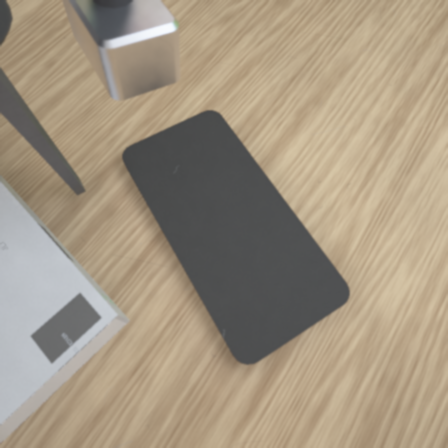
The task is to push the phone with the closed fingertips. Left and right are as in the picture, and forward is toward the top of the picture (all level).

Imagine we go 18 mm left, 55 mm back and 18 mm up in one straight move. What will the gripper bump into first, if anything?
The book
